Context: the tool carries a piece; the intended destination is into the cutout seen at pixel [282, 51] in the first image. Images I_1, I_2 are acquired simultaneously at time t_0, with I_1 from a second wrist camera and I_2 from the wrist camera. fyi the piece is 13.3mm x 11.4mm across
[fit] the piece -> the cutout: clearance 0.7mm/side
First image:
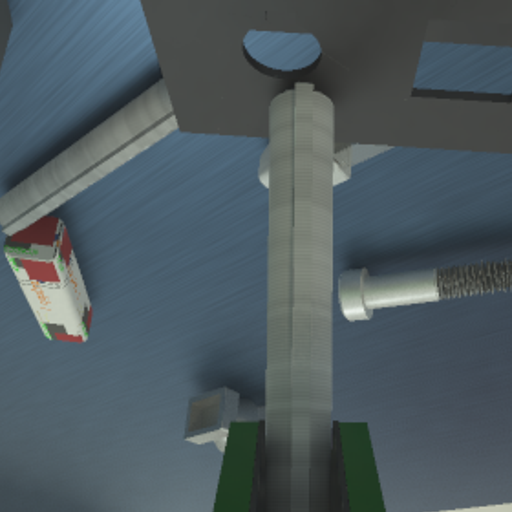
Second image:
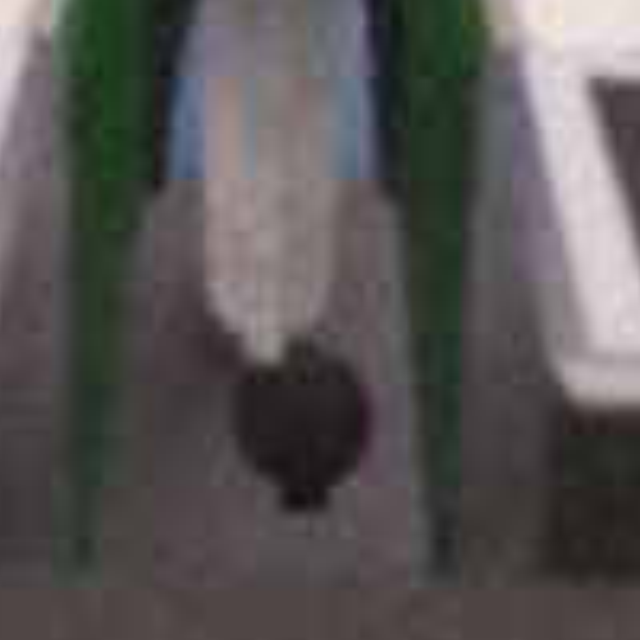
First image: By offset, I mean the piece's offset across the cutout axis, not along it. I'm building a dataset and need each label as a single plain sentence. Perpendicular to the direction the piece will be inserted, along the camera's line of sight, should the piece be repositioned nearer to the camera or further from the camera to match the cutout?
It should be repositioned nearer to the camera.
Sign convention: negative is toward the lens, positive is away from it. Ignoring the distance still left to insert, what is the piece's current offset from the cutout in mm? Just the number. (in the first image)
11.7
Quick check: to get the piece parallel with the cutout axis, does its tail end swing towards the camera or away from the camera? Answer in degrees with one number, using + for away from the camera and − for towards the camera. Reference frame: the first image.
-5.3
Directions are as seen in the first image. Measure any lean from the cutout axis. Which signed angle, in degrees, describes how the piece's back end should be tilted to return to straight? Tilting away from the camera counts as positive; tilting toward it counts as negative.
-5.3°
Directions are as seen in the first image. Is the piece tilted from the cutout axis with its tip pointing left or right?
Left
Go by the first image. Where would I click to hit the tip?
(302,104)
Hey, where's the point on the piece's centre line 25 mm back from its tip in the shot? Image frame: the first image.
(300,240)
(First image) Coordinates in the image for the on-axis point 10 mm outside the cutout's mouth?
(277,107)
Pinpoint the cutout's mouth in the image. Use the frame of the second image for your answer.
(303,418)
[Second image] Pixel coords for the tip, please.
(268,288)
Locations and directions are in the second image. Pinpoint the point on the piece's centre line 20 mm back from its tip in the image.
(271,180)
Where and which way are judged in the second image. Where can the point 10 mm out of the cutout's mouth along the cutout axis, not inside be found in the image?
(312,381)
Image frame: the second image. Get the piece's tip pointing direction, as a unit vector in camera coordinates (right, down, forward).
[-0.03, 0.64, 0.77]
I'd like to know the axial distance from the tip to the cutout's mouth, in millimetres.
0.7
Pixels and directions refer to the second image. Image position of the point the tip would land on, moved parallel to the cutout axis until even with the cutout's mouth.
(268,290)
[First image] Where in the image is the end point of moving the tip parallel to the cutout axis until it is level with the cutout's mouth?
(302,101)
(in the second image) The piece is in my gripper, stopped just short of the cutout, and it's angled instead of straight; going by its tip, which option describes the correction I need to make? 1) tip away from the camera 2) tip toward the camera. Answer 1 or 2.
1
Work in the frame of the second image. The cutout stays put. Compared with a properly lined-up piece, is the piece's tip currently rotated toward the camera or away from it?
The tip is rotated 4.8° toward the camera.
